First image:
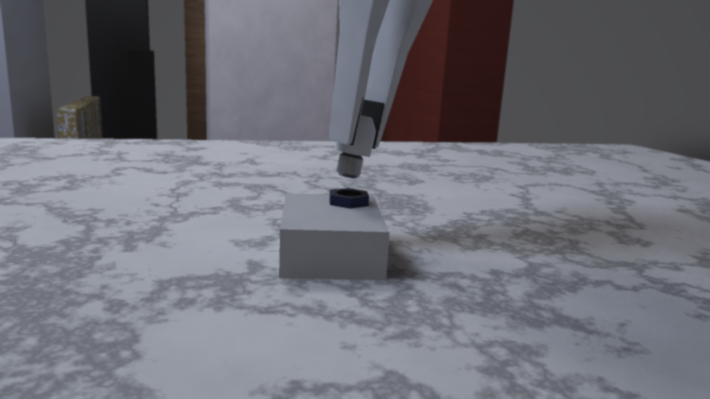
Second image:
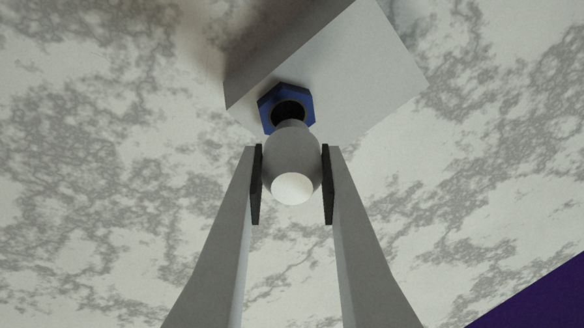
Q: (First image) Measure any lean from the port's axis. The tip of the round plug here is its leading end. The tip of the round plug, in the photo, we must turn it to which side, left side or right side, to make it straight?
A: right
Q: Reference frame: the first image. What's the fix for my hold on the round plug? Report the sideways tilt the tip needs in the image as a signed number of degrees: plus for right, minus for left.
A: 9°
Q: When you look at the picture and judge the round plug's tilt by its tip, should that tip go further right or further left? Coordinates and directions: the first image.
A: The tip should go further right.
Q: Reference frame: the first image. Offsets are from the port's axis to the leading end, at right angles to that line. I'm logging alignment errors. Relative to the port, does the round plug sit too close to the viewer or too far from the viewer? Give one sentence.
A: It sits too far from the viewer.
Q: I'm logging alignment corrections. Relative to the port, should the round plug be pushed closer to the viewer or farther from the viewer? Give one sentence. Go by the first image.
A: It should be pushed closer to the viewer.
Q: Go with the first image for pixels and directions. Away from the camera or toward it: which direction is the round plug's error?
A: Away from the camera.
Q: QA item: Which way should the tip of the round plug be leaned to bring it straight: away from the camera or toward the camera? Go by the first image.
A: The tip should be leaned 7° away from the camera.
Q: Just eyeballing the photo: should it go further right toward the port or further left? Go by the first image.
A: It should go further right.
